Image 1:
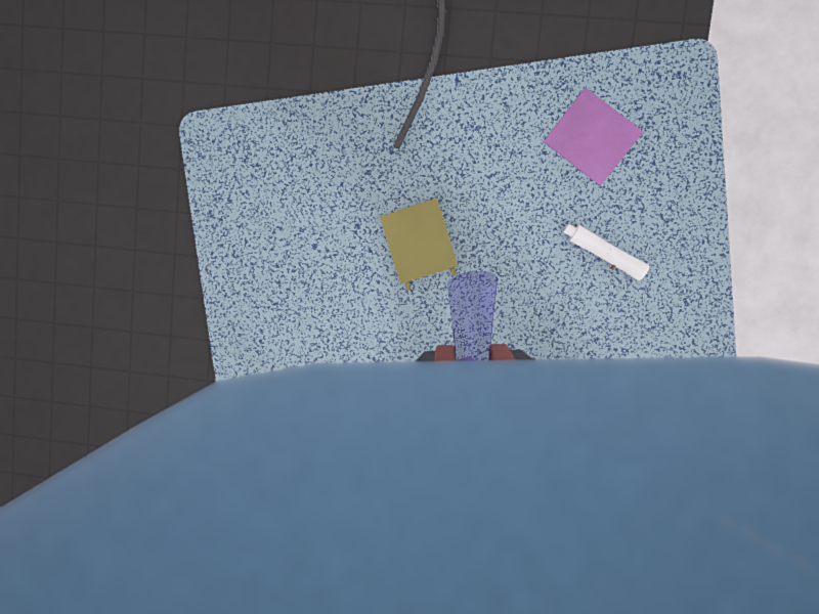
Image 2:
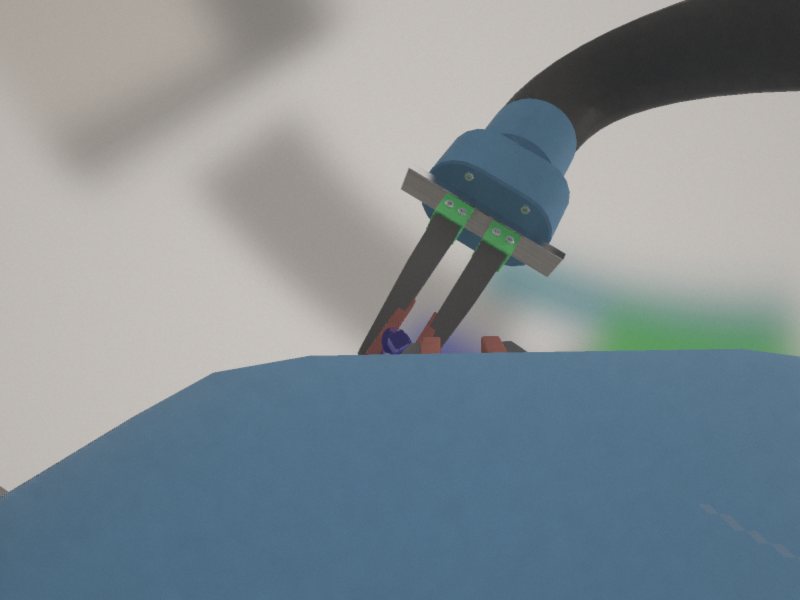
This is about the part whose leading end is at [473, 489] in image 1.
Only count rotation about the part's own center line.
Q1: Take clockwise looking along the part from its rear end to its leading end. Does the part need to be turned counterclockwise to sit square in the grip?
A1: No
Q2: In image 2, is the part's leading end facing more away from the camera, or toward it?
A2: Toward
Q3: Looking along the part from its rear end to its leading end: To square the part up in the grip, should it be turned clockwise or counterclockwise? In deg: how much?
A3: 28 deg clockwise
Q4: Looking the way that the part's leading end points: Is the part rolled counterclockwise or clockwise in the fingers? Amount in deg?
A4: 28 deg counterclockwise
